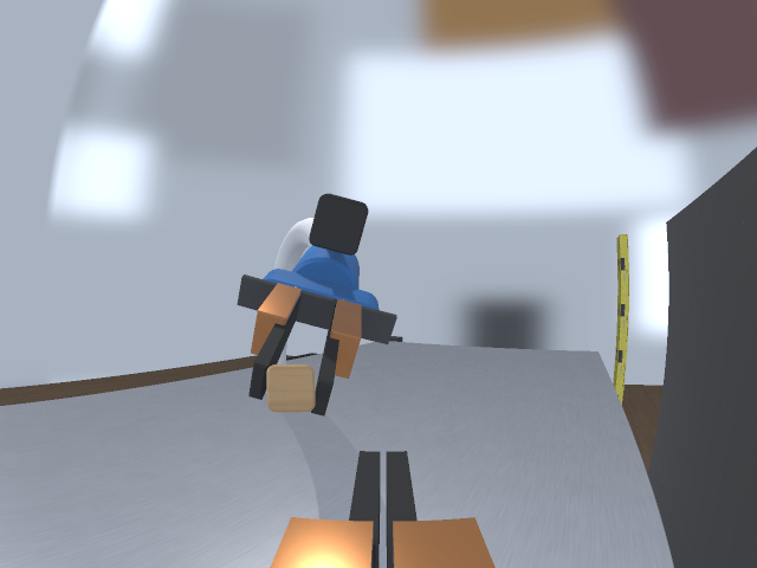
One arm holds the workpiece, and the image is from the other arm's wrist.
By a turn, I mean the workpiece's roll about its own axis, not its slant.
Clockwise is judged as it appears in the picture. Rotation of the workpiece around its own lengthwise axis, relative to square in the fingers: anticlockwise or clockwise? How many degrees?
anticlockwise, 15°
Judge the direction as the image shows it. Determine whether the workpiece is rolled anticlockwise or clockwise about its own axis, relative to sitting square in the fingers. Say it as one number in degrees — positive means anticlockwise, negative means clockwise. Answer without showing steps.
15
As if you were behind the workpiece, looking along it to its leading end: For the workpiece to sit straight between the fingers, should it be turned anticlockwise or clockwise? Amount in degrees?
anticlockwise, 15°
